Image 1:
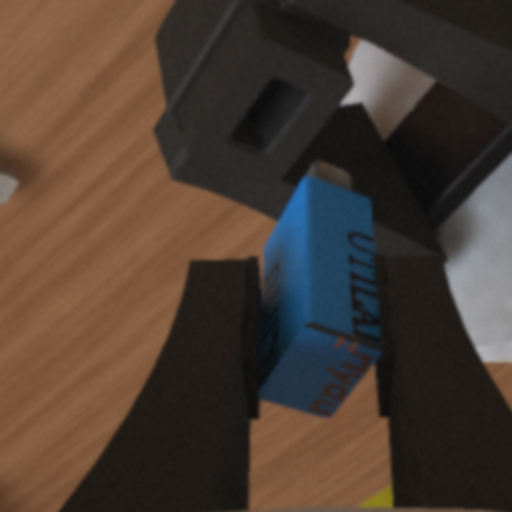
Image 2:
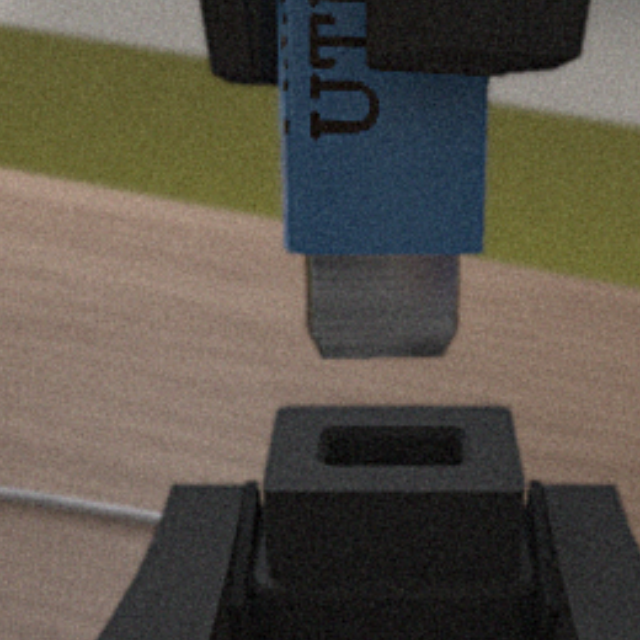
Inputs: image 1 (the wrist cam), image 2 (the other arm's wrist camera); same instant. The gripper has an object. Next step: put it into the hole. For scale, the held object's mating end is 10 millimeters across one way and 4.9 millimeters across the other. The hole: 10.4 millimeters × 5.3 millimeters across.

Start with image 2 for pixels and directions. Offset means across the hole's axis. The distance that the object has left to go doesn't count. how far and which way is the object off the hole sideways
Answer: 1.0 mm left

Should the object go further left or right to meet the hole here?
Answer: right

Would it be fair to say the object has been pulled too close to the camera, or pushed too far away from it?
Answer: pulled

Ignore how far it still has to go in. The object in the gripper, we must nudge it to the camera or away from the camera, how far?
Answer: Away from the camera, 5.2 mm.

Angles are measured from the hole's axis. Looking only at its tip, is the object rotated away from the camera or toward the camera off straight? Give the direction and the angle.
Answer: Toward the camera, 14°

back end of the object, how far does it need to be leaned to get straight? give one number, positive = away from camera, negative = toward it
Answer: -14°
